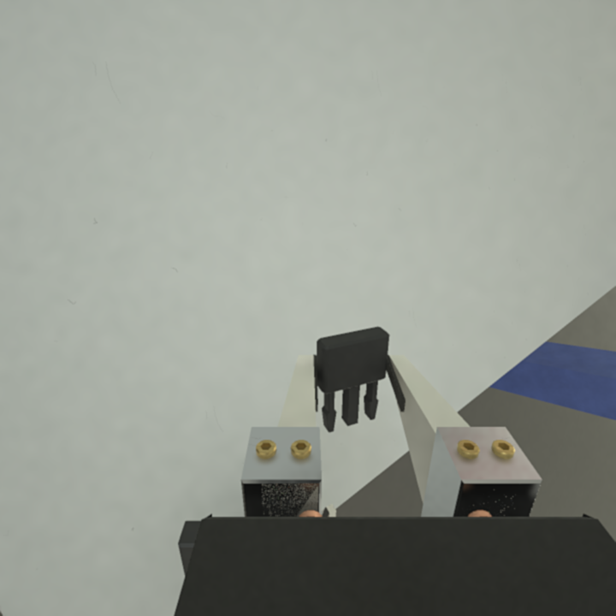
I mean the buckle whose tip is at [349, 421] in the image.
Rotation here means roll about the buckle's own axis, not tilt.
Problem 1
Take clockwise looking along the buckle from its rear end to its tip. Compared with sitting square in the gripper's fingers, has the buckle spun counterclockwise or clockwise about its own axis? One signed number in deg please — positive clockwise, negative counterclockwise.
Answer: -22

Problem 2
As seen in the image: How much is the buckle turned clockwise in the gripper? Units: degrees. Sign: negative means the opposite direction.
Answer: -22

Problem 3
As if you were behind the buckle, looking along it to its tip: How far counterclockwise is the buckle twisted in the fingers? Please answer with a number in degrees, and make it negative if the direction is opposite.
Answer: 22

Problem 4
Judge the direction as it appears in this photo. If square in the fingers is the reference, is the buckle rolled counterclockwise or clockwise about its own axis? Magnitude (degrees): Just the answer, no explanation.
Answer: 22° counterclockwise
